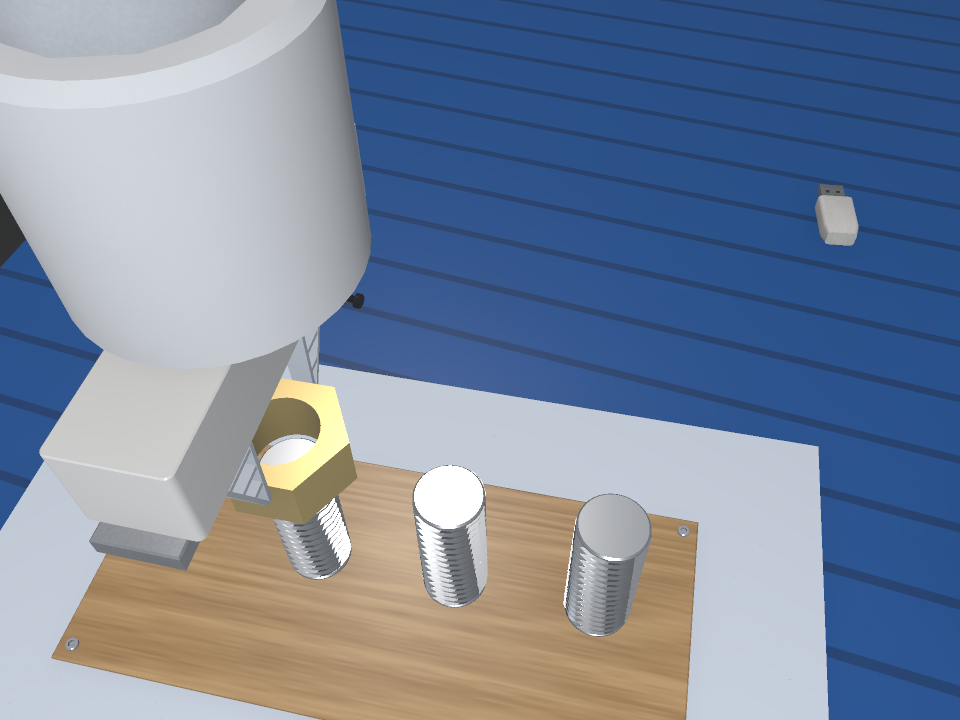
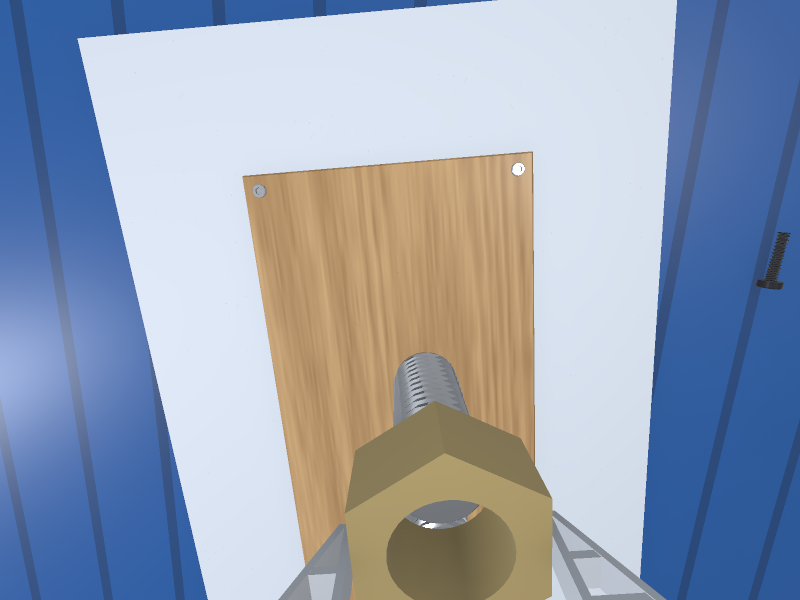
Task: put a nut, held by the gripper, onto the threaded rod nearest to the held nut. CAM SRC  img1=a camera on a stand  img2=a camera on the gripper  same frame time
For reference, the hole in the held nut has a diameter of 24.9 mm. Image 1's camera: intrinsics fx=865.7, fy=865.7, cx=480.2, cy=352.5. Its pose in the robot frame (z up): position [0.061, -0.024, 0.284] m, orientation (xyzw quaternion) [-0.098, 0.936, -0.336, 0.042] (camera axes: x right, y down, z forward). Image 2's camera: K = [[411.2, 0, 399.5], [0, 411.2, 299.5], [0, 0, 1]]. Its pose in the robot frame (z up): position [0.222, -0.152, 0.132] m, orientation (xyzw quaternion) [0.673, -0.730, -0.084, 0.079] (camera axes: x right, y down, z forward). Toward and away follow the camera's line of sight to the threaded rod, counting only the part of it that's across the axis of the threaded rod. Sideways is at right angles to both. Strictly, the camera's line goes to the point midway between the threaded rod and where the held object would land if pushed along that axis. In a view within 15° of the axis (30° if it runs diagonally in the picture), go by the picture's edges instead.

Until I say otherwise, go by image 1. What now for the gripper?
It's lined up and straight, so guide it straight on.
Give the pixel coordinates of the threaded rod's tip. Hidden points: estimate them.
(292, 466)
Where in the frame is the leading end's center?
(291, 466)
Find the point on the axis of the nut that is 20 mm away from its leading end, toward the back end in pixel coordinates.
(280, 431)
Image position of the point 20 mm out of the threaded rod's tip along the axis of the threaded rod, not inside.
(280, 431)
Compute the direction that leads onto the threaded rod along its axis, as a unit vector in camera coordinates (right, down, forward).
[0.01, 0.64, 0.77]
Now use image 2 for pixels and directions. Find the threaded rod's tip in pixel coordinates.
(440, 484)
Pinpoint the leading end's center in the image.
(440, 484)
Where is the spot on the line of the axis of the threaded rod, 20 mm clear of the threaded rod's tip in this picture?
(451, 553)
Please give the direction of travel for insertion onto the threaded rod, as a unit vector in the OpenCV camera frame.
[0.00, -0.23, 0.97]
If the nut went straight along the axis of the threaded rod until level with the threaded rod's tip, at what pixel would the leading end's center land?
(440, 484)
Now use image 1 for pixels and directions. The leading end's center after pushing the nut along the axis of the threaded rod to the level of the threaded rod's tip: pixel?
(291, 466)
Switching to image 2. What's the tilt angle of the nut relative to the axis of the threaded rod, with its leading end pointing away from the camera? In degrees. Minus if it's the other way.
0.0
